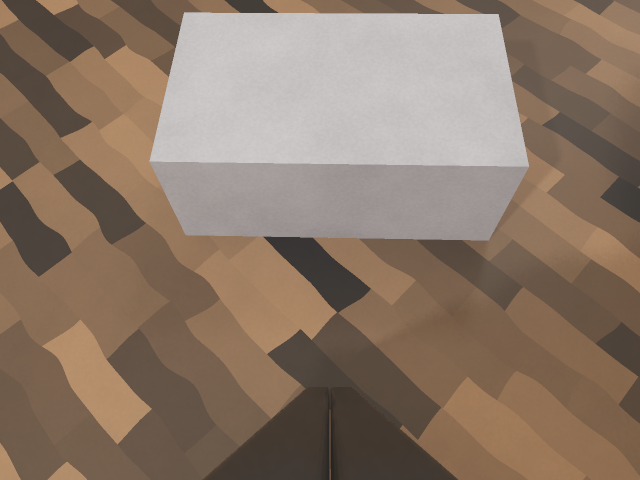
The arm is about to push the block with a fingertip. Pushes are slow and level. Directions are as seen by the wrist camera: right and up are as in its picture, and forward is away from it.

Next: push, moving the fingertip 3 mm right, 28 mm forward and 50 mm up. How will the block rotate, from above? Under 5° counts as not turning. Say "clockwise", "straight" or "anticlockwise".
straight

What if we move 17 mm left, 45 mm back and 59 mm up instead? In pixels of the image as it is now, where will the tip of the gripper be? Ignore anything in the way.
(188, 22)

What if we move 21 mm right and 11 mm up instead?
(434, 348)

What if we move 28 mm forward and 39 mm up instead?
(327, 217)
